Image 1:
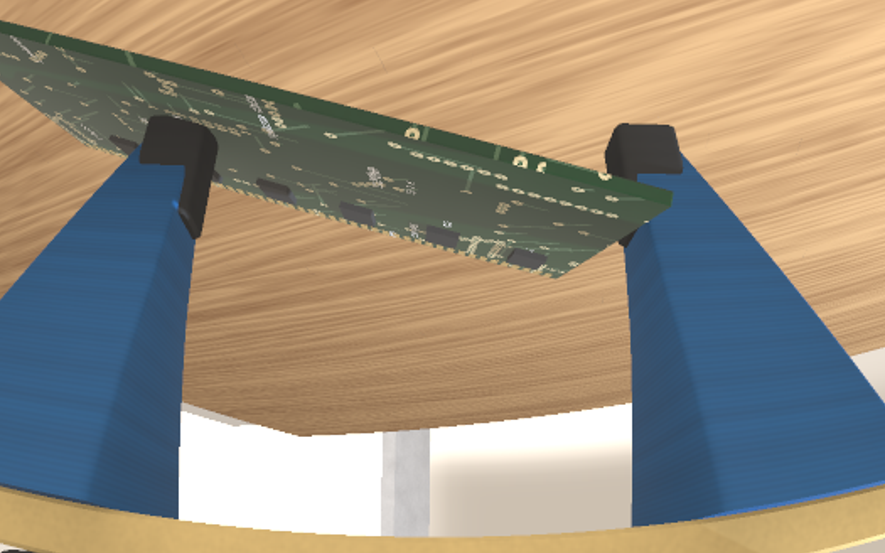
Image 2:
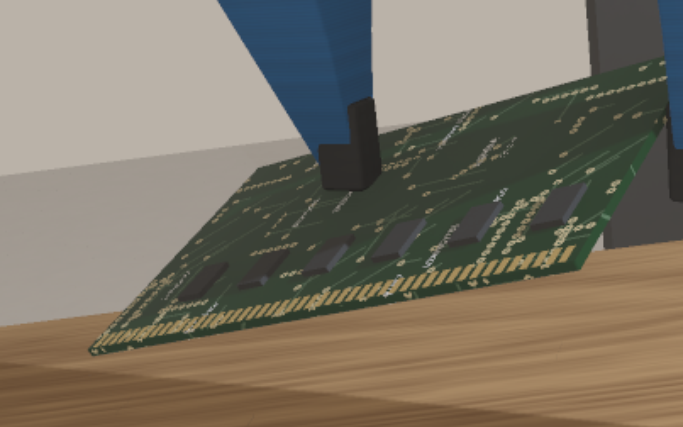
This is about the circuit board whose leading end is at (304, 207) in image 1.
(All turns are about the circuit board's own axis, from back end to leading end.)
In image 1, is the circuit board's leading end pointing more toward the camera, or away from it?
Away

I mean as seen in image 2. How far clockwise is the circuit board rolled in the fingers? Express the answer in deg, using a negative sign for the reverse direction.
-14
